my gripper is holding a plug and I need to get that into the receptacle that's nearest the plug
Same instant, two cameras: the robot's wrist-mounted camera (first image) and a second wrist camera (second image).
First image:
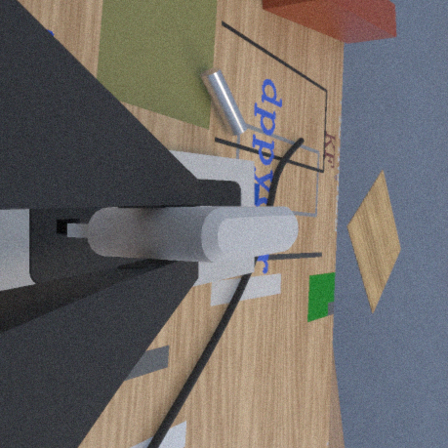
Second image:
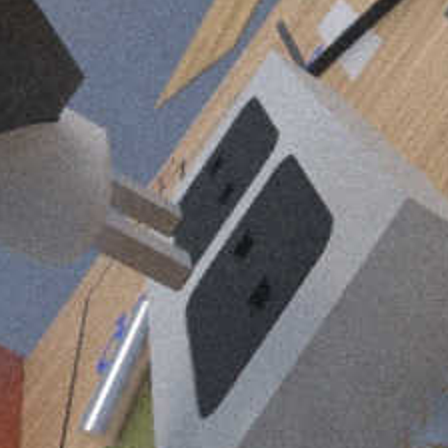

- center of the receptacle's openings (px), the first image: (100,225)
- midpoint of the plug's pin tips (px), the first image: (110,227)
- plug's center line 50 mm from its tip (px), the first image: (235,231)
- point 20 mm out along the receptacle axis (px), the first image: (142,226)
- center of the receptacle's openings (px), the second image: (250,271)
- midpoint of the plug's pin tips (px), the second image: (181,246)
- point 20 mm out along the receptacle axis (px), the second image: (148,215)
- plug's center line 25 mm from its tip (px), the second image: (36,168)
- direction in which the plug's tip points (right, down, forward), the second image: [0.77, 0.52, 0.36]
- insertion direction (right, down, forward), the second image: [0.77, 0.53, 0.35]
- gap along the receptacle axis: 1.44 cm
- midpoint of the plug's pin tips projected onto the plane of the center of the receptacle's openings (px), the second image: (256,288)
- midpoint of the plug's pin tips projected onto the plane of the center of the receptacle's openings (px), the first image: (79,226)
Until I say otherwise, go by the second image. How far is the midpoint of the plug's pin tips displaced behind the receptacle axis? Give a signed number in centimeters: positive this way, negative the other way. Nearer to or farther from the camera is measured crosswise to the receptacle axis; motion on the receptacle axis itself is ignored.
-0.71
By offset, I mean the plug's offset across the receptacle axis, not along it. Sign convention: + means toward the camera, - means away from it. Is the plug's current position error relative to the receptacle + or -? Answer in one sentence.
The error is +.
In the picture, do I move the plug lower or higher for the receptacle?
Move it higher in the picture.
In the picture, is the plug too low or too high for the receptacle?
It's too low in the picture.
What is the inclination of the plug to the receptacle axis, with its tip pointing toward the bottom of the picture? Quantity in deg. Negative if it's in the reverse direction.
0
